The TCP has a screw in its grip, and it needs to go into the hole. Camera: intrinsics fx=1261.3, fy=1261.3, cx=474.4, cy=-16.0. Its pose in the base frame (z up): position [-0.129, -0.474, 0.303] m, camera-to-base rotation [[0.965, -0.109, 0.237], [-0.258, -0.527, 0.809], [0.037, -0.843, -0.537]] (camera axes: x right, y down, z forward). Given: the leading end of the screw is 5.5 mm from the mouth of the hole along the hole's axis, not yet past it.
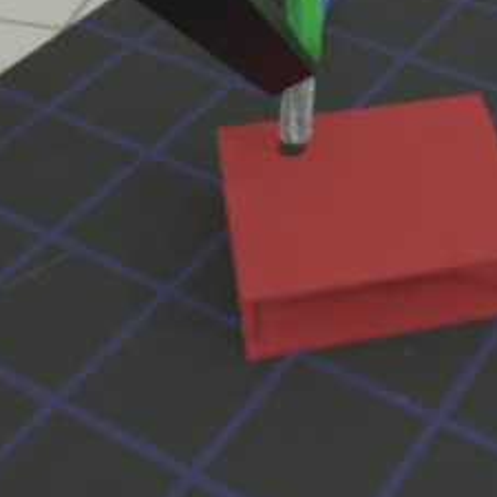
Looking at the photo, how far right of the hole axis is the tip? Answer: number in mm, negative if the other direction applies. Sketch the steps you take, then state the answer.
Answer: Tip at [295, 135], hole at [291, 147]
Gap along the axis ≈ 5.5 mm
Pushed straight in, it lands at [295, 148]
Its miss has a component of 3.7 px right
Scale that way ≈ 2.99 px/mm
Offset = 3.7 / 2.99 = 1.2 mm
Answer: +1.2
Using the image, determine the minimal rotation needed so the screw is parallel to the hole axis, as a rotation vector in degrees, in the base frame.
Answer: [5, -6, 0]
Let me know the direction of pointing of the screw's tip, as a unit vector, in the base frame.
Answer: [-0.11, -0.09, -0.99]
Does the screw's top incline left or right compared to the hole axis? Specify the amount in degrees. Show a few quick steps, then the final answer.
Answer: Tip at [295, 135]
30 mm back along its center line: [300, 58]
If it were straight, that would be at [291, 63]
The difference has a component of 9.0 px right
At about 3.12 px/mm, that's 9.0 / 3.12 = 2.9 mm
Its top leans asin(2.9 / 30) = 6° that way, so its tip points left
Answer: right, 6°
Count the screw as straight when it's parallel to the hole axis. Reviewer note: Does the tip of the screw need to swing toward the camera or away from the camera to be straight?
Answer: The tip needs to swing 6° away from the camera.
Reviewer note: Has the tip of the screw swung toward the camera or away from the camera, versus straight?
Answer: The tip has swung 6° toward the camera.
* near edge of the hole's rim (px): [292, 157]
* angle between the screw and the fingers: 38°
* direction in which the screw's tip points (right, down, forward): [-0.12, 0.89, 0.43]
